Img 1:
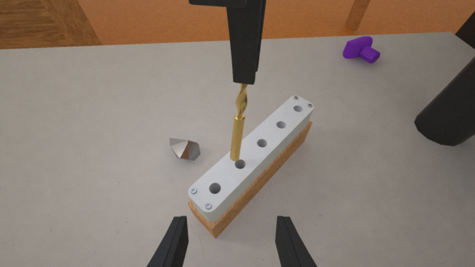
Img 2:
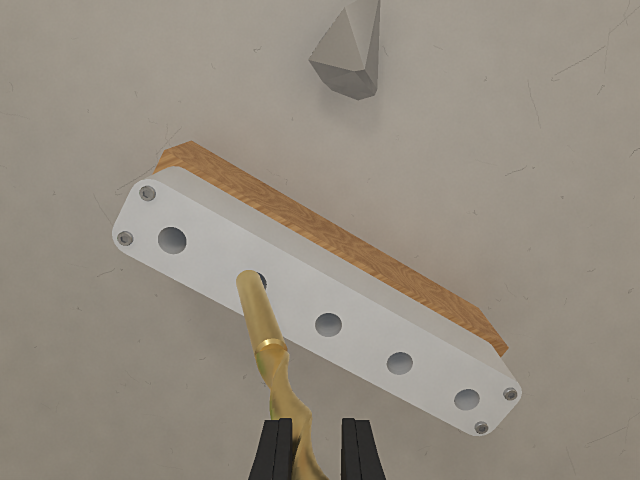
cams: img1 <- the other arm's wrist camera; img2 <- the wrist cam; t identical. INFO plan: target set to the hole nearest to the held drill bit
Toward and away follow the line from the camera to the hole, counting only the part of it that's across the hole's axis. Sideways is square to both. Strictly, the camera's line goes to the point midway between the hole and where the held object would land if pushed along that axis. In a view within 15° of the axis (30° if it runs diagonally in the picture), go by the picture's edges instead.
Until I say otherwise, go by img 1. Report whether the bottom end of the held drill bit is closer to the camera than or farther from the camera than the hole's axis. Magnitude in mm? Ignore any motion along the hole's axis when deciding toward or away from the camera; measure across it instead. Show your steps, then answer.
Img 1: leading end at x=234, y=158, hole at x=240, y=164
Img 2: leading end at x=247, y=280, hole at x=252, y=284
Let g be the gap along the axis, d the offset away from img 1's camera, and s the offset to the right in img 1
s ≈ -5.1 mm
In img 1 it looks 4.8 mm out along the axis: 0.49 g + 0.87 d + 0.02 s = 4.8
In img 2 it looks -0.8 mm out along the axis: 0.42 g - 0.48 d + 0.77 s = -0.8
Solving: g = 8.4 mm, d = 0.9 mm
Answer: Farther, 0.9 mm
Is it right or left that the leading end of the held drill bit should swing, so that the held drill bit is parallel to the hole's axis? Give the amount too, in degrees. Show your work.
Leading end at x=234, y=158
50 mm back along its center line: x=240, y=109
If it were straight, that would be at x=233, y=121
The difference has a component of 7.0 px right
At about 1.41 px/mm, that's 7.0 / 1.41 = 5.0 mm
Its rear end leans asin(5.0 / 50) = 6° that way, so its leading end points left
Answer: Right, 6°
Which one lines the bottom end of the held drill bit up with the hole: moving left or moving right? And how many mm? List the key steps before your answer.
Leading end at x=234, y=158, hole at x=240, y=164
Gap along the axis ≈ 8.5 mm
Pushed straight in, it lands at x=234, y=163
Its miss has a component of 5.6 px left
Scale that way ≈ 1.09 px/mm
Offset = 5.6 / 1.09 = 5.1 mm
Answer: Right, 5.1 mm
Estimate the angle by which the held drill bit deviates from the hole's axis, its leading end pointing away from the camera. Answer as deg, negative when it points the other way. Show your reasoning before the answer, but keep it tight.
If it were straight, the held drill bit would be seen about 31° from end-on
It's seen about 46° from end-on
Its rear end leans 46 - 31 = 15° farther from the camera, so its leading end points closer to the camera
Answer: -15
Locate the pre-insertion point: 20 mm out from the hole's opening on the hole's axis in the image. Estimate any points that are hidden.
x=240, y=152
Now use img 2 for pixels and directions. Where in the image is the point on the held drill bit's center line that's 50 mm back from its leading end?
x=275, y=367
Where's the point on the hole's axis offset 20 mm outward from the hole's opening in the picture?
x=244, y=309
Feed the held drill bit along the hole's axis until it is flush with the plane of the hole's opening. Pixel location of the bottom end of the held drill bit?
x=251, y=270
